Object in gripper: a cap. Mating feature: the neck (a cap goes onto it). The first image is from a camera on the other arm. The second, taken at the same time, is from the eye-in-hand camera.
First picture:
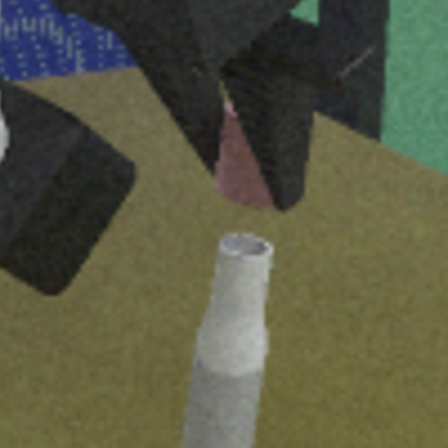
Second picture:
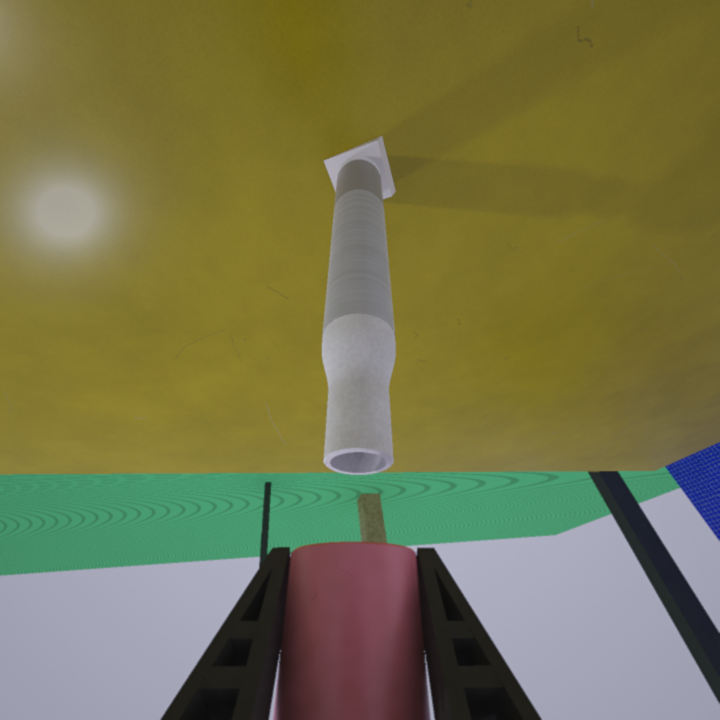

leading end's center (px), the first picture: (256, 191)
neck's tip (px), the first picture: (245, 245)
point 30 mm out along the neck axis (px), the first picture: (262, 128)
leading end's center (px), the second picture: (353, 552)
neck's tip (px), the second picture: (358, 463)
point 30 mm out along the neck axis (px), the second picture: (358, 688)
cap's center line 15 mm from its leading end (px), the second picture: (352, 682)
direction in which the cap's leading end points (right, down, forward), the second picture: [0.00, -0.79, 0.61]
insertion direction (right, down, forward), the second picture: [0.00, -0.79, 0.61]
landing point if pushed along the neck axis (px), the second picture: (354, 463)
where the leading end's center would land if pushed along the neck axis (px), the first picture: (248, 247)
